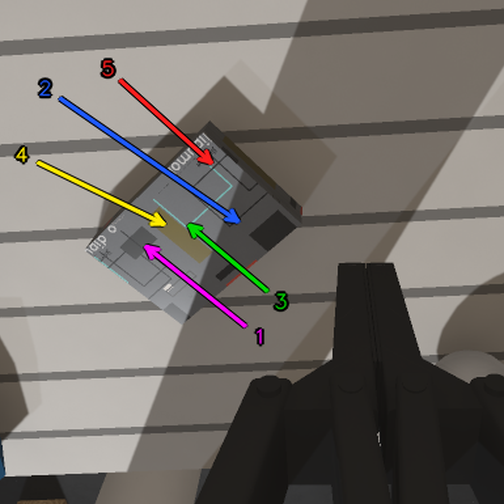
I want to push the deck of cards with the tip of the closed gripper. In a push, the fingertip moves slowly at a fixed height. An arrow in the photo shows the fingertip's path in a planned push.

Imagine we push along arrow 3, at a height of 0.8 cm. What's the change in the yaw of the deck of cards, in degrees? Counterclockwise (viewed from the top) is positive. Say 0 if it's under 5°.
0
